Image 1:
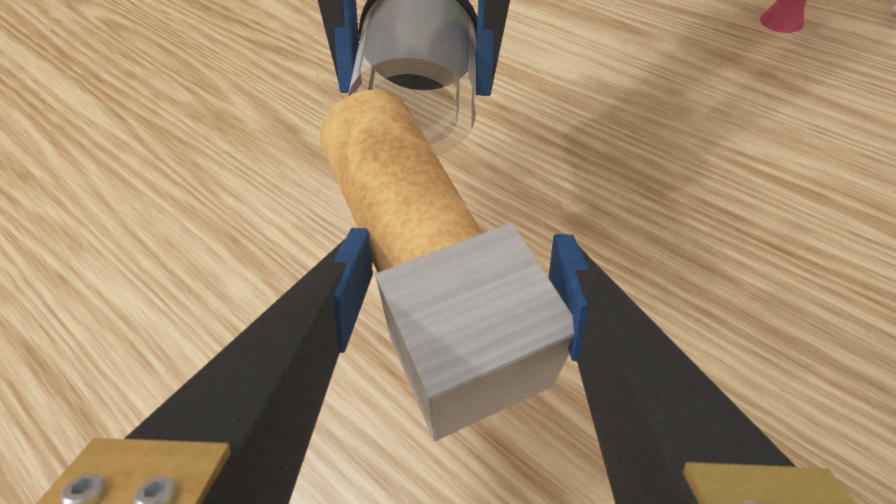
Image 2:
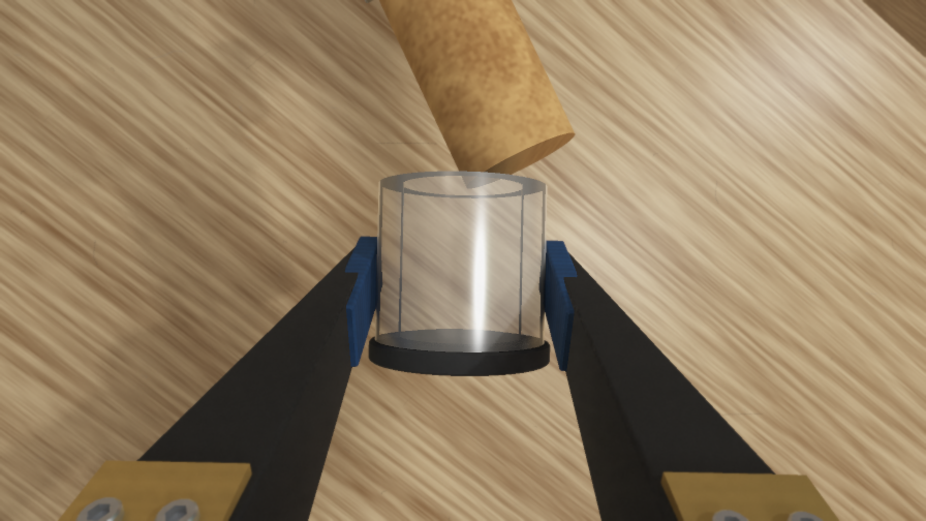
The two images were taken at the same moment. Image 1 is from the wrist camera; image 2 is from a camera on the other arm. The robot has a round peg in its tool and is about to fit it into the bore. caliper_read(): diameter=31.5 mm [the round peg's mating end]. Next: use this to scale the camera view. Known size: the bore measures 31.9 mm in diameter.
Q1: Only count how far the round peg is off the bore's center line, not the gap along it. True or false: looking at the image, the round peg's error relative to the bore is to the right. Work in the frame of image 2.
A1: True
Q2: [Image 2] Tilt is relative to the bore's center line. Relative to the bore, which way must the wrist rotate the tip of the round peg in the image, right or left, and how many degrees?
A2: Left, 26 degrees
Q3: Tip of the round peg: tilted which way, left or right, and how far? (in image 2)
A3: 26° to the right
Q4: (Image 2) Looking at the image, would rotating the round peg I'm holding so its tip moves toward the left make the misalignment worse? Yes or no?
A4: No
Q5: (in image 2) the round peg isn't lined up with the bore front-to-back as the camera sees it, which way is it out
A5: back, away from the camera
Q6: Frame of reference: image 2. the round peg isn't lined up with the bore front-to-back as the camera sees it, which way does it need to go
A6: forward, toward the camera
